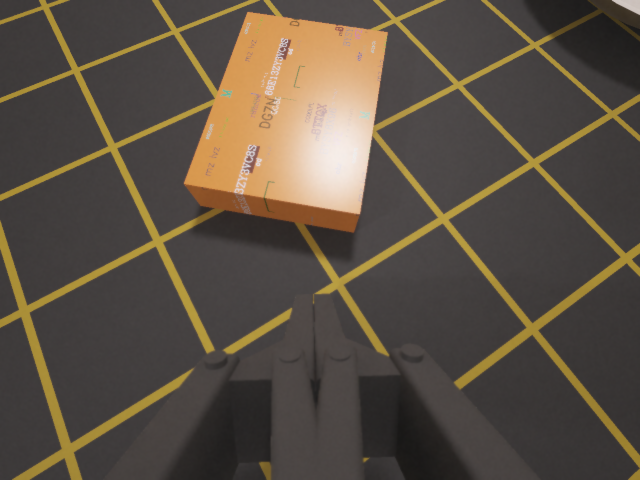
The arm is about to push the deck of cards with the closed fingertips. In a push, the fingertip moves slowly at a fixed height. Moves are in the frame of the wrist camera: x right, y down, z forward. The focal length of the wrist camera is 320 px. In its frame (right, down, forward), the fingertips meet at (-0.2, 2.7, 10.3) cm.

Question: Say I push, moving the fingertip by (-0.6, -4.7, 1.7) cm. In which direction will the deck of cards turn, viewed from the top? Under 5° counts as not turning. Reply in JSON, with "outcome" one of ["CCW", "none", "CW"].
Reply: {"outcome": "none"}
